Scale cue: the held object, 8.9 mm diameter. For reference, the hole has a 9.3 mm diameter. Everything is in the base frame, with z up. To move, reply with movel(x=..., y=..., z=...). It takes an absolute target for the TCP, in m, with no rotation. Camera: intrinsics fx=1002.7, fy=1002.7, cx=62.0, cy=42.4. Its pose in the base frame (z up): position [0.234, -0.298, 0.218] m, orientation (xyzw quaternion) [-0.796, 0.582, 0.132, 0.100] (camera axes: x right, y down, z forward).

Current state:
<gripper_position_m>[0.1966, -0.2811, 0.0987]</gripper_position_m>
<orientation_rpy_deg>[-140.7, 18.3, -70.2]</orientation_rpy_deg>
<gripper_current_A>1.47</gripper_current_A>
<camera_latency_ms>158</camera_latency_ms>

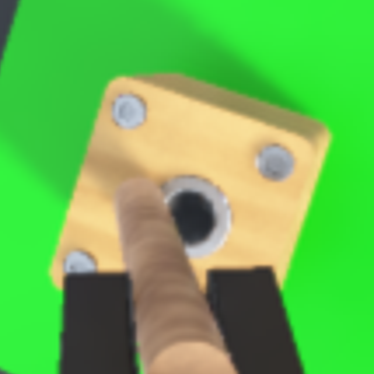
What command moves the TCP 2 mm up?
movel(x=0.1966, y=-0.2811, z=0.1007)
